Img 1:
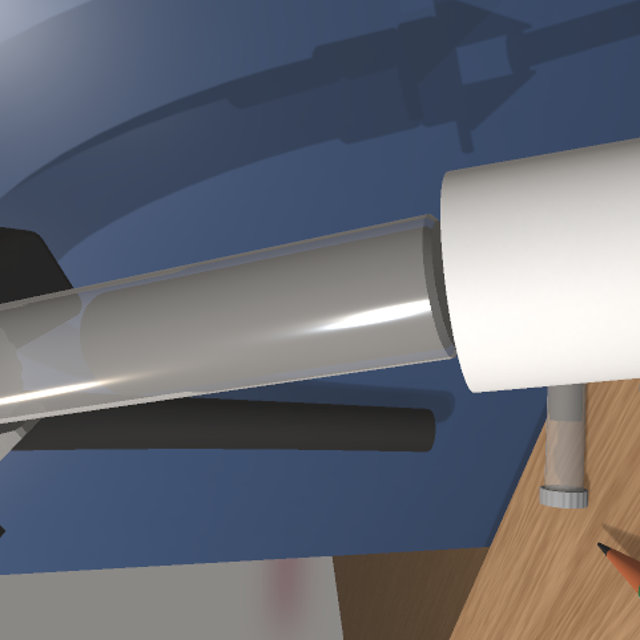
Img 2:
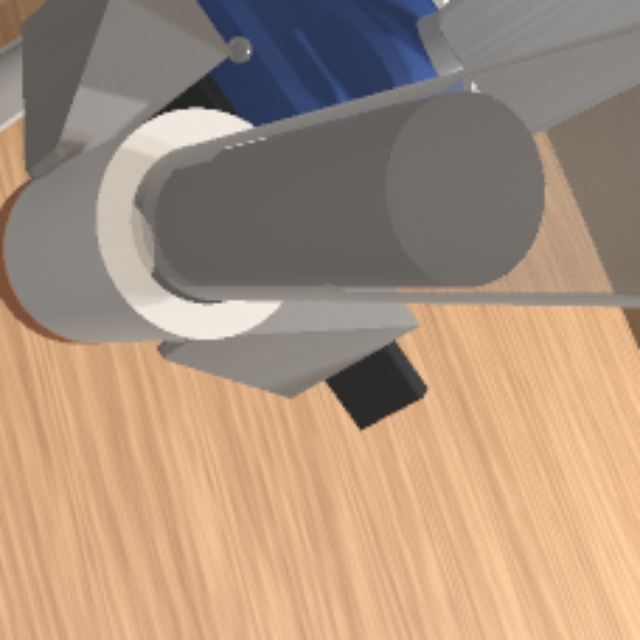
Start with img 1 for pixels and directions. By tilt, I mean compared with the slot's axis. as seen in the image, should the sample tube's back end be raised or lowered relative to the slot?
it should be raised.

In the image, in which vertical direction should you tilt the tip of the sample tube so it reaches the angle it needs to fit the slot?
Down
